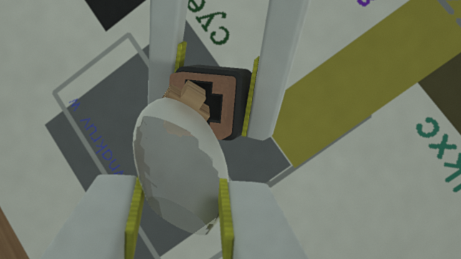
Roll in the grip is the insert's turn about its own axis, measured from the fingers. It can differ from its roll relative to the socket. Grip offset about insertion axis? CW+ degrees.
+29°
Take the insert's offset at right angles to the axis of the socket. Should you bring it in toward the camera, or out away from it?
Out away from it
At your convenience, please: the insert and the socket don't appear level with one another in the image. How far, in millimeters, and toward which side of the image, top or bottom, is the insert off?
Toward the top, 1.7 mm
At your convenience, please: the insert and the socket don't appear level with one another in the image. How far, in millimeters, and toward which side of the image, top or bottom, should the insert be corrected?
Toward the bottom, 1.7 mm
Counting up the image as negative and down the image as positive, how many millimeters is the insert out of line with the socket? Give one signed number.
-1.7 mm
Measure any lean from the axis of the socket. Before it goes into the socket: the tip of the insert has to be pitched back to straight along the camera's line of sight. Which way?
Toward the lens
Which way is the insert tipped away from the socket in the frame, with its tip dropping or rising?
rising
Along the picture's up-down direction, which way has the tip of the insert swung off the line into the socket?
Upward
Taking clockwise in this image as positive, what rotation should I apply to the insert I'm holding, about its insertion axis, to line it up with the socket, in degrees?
-29°
